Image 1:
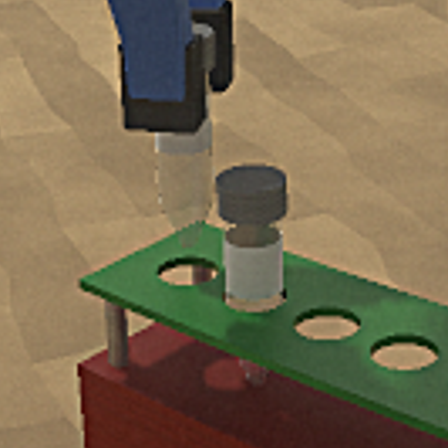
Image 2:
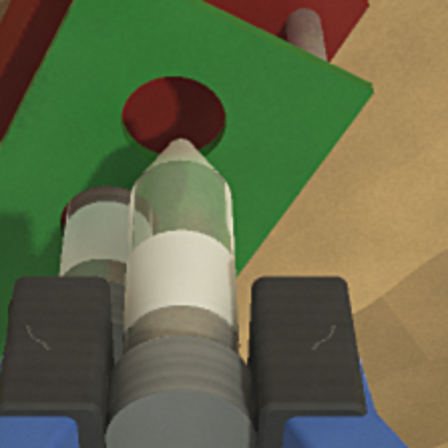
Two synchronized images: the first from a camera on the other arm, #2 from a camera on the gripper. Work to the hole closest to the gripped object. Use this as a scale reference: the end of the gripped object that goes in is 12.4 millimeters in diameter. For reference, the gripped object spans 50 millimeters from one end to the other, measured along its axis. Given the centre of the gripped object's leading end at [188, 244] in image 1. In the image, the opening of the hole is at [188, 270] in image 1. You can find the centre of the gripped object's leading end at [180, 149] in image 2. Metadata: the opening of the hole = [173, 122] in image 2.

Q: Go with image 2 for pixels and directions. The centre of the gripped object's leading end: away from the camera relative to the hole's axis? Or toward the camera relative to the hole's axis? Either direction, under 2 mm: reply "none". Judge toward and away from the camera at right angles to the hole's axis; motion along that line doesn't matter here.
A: none
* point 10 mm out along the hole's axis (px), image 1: [186, 230]
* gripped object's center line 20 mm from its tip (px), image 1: [184, 162]
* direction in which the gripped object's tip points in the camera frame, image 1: [0.04, 0.97, 0.24]
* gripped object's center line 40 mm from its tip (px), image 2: [180, 370]
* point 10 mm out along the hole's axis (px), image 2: [173, 166]
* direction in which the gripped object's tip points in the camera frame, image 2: [0.00, -0.69, 0.73]
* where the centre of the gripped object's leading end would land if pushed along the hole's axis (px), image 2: [180, 122]
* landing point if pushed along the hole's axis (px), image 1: [189, 268]
